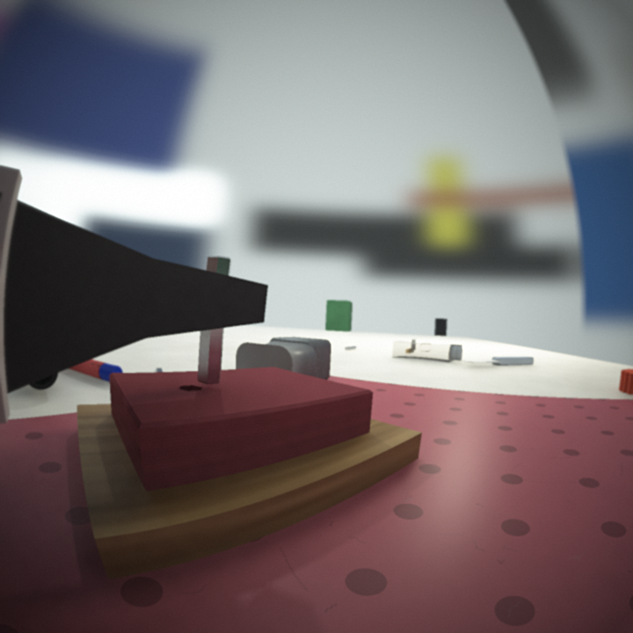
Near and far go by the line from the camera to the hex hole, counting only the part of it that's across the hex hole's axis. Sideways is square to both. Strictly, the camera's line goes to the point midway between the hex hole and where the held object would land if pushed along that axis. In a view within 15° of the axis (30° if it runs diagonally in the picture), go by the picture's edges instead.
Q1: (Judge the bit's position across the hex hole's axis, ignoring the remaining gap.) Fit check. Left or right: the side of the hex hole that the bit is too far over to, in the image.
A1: Right

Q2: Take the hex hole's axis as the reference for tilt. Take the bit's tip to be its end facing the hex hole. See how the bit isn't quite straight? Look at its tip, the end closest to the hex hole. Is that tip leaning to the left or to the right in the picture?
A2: Left

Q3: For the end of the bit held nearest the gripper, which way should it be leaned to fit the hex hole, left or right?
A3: left

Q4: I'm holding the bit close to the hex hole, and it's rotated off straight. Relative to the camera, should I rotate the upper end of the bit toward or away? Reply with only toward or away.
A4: away

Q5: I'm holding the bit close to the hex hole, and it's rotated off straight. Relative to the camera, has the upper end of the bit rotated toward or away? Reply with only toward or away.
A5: toward

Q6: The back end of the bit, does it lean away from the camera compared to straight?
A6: No
